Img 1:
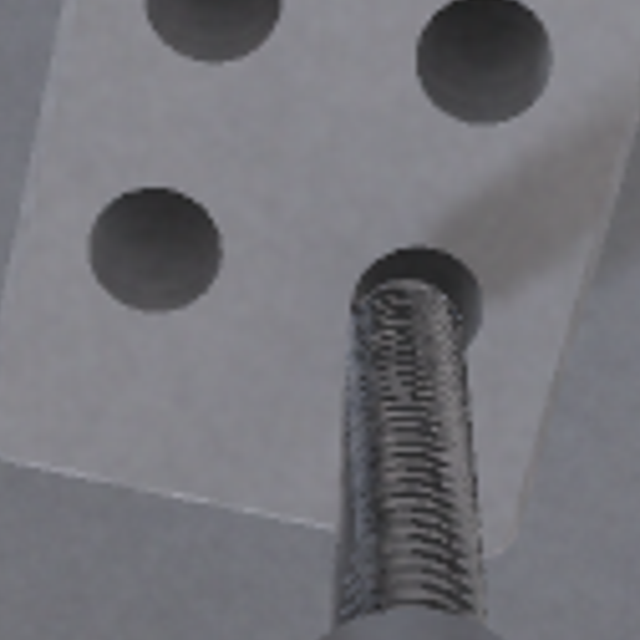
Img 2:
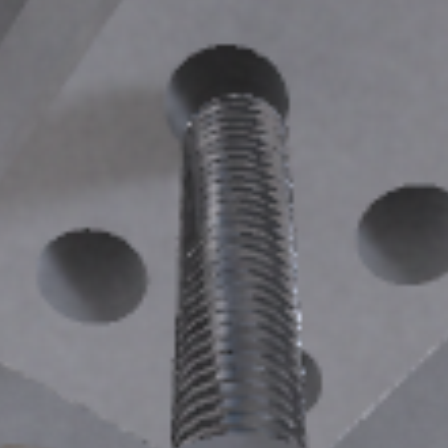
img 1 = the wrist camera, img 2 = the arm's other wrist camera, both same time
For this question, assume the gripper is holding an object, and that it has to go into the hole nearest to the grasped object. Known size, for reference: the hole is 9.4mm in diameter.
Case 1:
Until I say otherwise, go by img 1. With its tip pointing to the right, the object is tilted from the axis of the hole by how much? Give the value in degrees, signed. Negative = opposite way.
0

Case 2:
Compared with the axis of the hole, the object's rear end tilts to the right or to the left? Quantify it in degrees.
0°

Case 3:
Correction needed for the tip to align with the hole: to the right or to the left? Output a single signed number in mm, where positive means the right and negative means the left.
0.9

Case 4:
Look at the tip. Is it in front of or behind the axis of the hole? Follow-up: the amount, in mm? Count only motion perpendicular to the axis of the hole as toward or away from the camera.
In front, 0.4 mm
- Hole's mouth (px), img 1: (417, 308)
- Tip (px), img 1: (405, 331)
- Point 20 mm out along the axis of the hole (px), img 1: (424, 456)
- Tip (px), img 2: (236, 142)
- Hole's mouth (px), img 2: (226, 105)
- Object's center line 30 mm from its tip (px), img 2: (238, 404)
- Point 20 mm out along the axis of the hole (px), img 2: (224, 256)
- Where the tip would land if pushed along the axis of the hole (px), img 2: (236, 114)
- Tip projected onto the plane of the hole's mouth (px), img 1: (404, 304)
